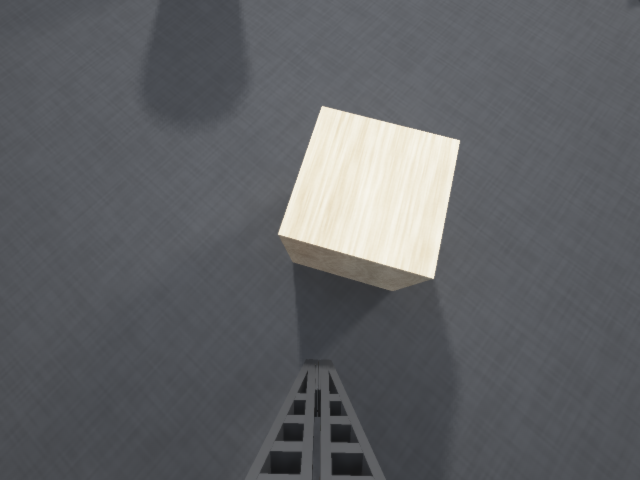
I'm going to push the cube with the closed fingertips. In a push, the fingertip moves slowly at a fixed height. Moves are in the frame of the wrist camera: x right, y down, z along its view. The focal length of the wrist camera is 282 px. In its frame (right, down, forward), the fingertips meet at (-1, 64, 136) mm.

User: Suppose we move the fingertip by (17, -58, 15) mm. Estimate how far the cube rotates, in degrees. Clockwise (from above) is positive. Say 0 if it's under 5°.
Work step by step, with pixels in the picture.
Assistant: The push goes from (318, 372) to (351, 250).
In the picture, it goes mostly up.
The center of mass is at (362, 211).
The push's line passes through the center of mass.
Pushing up, through the center of mass, slides it with almost no turn.
Answer: 0
